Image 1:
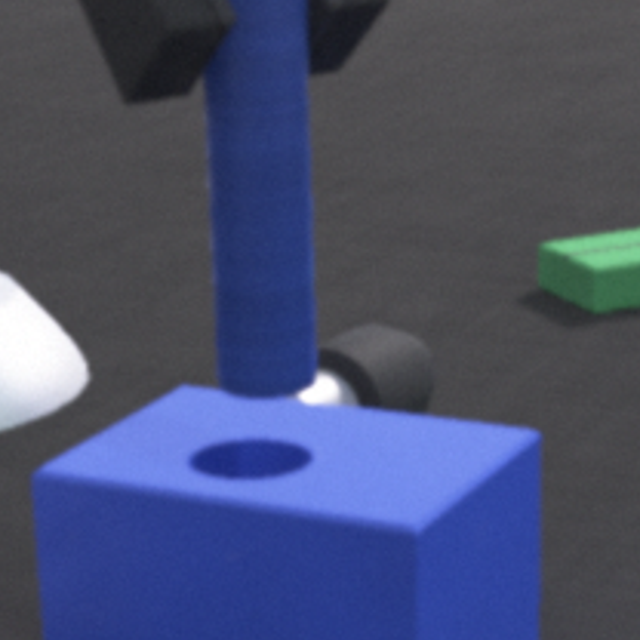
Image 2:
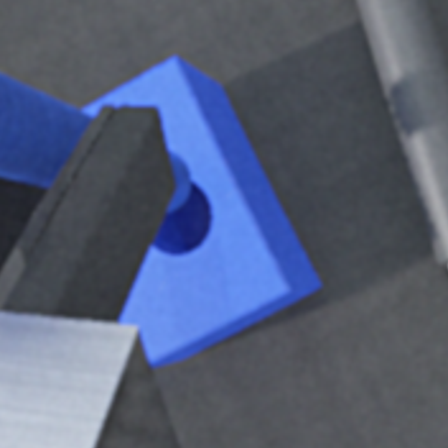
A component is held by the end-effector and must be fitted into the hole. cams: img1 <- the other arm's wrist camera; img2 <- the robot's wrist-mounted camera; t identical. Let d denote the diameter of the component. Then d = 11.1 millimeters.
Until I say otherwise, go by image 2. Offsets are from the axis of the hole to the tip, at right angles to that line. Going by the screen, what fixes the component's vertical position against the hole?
Bring it lower

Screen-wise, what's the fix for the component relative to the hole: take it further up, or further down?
Take it further down on the screen.
